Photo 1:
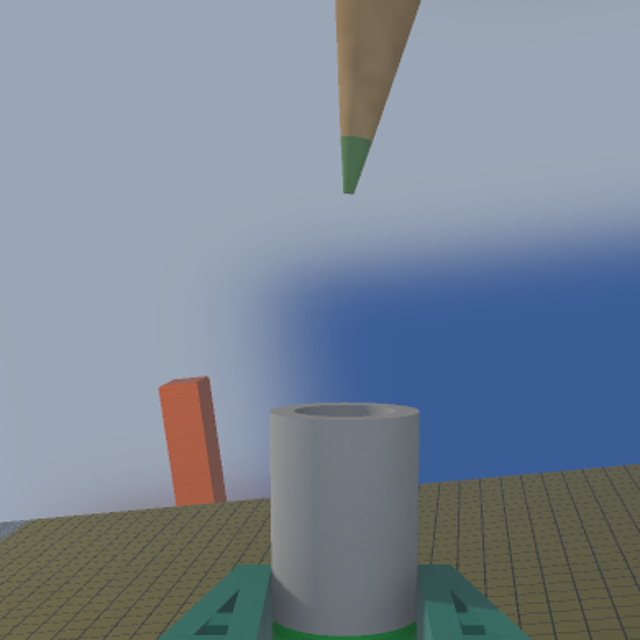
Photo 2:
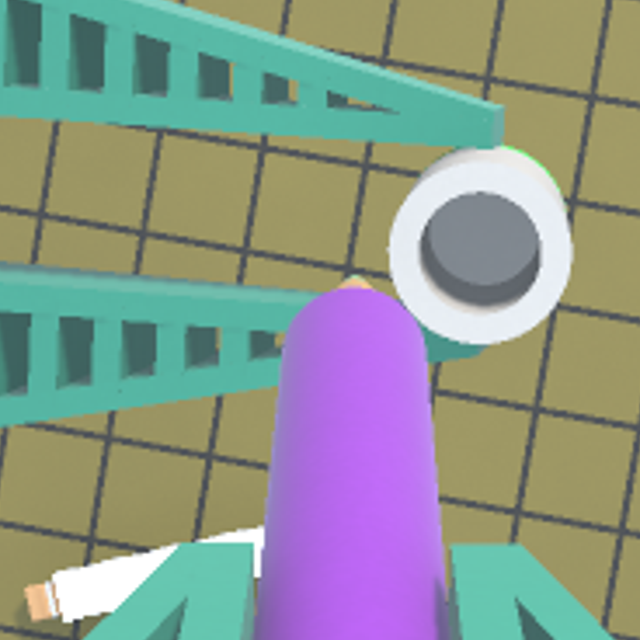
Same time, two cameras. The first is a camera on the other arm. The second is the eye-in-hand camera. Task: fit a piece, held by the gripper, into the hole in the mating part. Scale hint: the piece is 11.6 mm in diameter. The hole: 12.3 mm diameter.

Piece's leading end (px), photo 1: [348, 193]
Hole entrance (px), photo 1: [344, 410]
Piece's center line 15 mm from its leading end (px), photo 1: [369, 51]
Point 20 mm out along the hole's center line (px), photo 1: [344, 242]
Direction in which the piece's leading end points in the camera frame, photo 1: [-0.15, 0.98, 0.11]
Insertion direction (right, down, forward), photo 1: [0.00, 0.98, 0.19]
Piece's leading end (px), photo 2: [354, 280]
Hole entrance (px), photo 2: [480, 253]
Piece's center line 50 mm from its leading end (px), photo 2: [353, 473]
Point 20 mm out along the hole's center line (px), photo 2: [475, 277]
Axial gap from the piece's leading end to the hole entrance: 24.9 mm
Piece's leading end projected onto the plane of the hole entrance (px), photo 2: [372, 250]
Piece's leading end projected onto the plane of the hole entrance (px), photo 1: [348, 421]
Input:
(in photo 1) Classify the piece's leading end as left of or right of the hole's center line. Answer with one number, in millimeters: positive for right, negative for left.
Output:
0.5
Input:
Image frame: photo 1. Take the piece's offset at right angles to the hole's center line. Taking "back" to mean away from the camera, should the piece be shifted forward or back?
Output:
back
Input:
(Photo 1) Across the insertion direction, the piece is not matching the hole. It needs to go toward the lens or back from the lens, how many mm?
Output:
Back from the lens, 10.7 mm.
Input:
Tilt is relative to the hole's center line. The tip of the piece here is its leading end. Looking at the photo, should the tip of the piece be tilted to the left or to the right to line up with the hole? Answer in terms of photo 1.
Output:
To the right.
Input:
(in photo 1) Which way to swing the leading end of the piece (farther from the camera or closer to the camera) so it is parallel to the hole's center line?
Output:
Farther
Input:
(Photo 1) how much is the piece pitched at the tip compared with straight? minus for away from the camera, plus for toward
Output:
+4°
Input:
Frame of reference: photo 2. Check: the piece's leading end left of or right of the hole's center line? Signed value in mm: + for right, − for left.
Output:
-10.7
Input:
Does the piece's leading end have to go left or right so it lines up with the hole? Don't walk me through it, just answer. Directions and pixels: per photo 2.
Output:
Right
